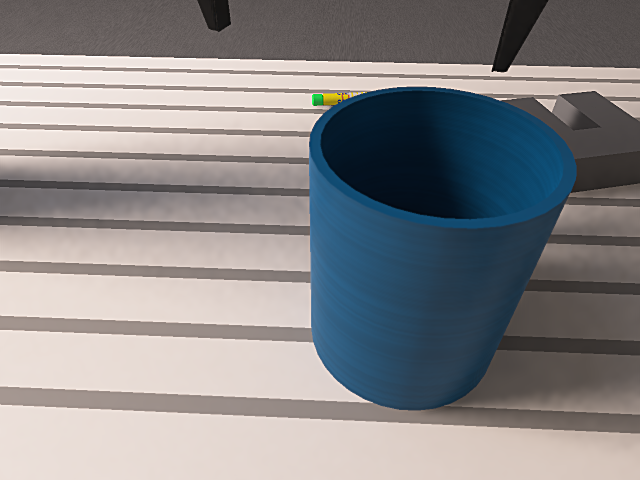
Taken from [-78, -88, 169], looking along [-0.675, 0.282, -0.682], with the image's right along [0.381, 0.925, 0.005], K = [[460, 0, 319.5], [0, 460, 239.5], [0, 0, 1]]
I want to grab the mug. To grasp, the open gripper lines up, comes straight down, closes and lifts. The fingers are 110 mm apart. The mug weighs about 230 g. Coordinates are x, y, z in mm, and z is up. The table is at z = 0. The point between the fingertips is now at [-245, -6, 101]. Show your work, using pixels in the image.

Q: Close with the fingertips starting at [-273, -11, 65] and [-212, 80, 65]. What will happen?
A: Open fingertips: [311, 101] and [548, 125]
Their height above the table: 65 mm
Way in: clear.
Between the pads: nothing. They close 4 mm to the side of it.
Answer: The fingers miss it, and close on air.
